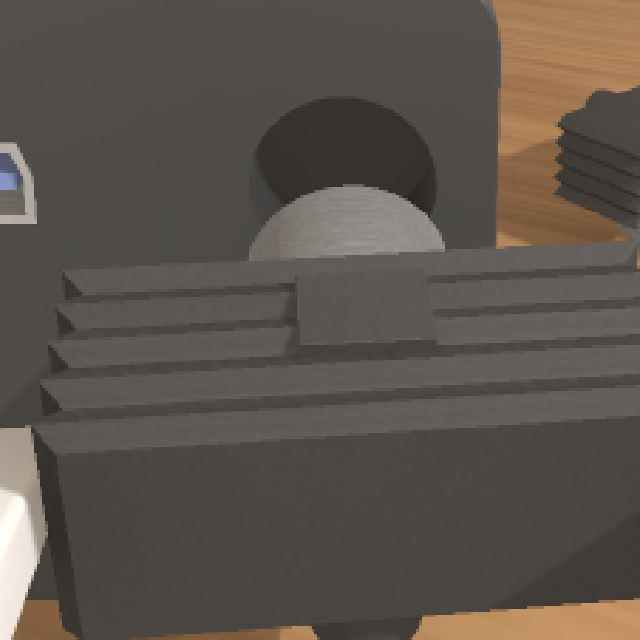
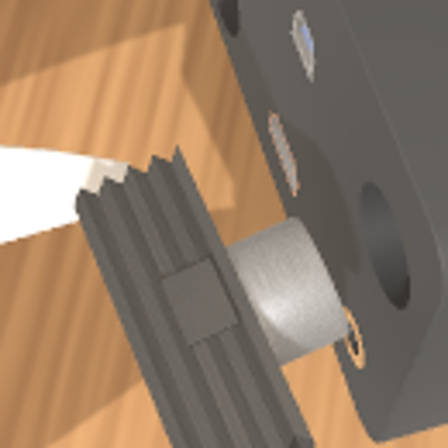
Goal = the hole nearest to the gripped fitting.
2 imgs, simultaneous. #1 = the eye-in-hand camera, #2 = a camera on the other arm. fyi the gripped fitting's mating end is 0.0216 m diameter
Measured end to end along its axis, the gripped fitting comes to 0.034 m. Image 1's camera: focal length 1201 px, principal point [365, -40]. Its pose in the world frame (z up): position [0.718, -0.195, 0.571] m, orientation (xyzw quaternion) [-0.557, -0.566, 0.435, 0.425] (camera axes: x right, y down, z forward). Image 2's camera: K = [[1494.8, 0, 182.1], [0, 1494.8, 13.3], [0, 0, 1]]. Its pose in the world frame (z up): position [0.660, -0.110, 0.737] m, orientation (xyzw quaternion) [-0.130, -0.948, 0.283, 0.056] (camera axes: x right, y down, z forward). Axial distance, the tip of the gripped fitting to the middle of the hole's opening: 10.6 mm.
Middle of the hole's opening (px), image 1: [342, 185]
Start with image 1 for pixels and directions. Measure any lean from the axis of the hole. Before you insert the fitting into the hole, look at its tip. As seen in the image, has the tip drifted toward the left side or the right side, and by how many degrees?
The left side, 7 degrees
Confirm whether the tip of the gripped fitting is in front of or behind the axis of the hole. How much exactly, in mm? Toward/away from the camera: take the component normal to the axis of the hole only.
Behind, 4.0 mm
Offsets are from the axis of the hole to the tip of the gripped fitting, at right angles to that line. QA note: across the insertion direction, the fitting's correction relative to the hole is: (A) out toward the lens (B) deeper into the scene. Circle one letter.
A
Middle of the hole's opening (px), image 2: [384, 245]
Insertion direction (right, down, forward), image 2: [0.96, -0.21, 0.18]
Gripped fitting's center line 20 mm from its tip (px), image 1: [361, 405]
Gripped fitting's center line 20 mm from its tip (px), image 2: [214, 324]
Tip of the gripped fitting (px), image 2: [322, 274]
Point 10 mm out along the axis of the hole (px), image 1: [339, 226]
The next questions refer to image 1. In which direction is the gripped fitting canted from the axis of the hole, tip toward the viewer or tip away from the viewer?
Toward
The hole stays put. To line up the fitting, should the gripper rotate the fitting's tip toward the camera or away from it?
Rotate the tip 11° away from the camera.
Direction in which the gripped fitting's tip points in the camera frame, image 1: [-0.09, -0.44, 0.89]
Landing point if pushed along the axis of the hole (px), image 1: [349, 216]
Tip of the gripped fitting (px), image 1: [346, 262]
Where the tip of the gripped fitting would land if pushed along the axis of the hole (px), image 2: [382, 258]
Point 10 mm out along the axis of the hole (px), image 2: [327, 259]
